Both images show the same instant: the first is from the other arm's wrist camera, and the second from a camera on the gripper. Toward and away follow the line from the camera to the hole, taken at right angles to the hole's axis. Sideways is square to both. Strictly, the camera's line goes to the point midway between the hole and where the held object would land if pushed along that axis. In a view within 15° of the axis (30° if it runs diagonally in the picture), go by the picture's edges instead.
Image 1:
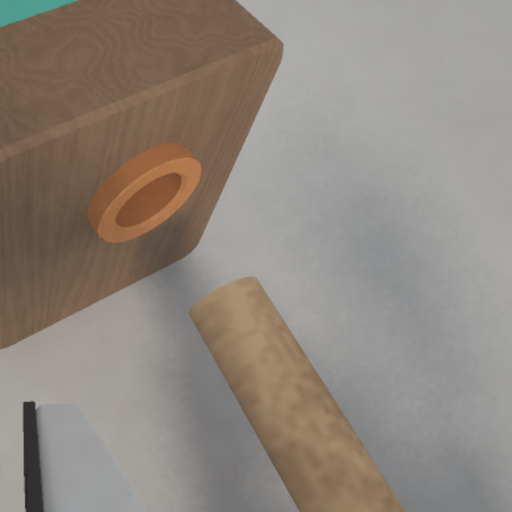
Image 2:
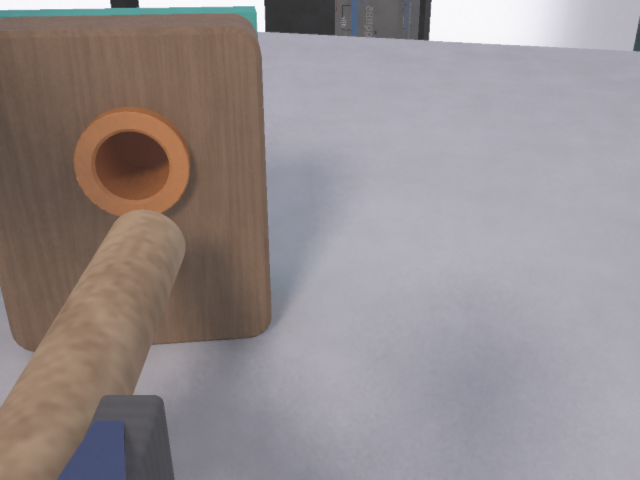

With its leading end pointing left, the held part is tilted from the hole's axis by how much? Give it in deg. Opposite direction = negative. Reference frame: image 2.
-5
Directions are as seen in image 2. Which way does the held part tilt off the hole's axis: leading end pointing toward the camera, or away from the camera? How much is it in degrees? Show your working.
If it were straight, the held part would be seen about 26° from end-on
It's seen about 31° from end-on
Its back end leans 31 - 26 = 5° away from the camera, so its leading end points toward the camera
So: Toward, 5°
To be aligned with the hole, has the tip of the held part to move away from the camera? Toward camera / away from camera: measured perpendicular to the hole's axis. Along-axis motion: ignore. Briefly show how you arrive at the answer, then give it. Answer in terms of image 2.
Image 2: leading end at (147, 244), hole at (132, 167)
Image 1: leading end at (222, 296), hole at (151, 203)
Let g be the gap along the axis, d the offset away from image 2's camera, and s the offset to the right in image 2
s ≈ 9.8 mm
In image 2 it looks 16.4 mm out along the axis: 0.35 g + 0.93 d - 0.07 s = 16.4
In image 1 it looks 29.6 mm out along the axis: 0.92 g + 0.24 d + 0.31 s = 29.6
Solving: g = 26.7 mm, d = 8.3 mm
So: No
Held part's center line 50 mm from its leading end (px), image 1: (343, 497)
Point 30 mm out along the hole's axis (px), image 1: (224, 296)
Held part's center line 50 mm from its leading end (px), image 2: (85, 371)
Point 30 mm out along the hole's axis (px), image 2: (115, 208)
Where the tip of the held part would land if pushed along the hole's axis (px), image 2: (157, 204)
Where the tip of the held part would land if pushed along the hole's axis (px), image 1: (161, 218)
